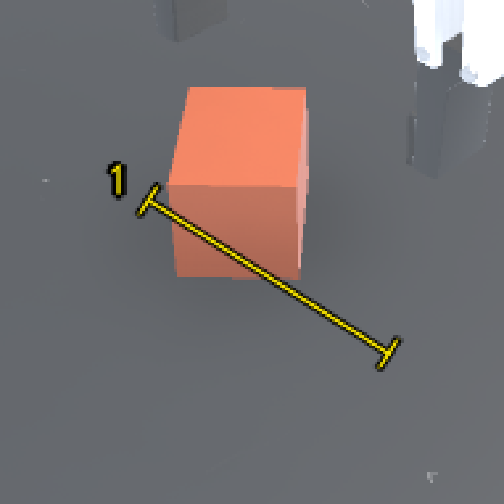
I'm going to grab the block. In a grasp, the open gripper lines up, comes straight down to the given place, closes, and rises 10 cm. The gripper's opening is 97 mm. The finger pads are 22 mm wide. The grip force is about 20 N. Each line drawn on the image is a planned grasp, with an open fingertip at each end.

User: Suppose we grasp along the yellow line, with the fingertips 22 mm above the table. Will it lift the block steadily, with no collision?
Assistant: No
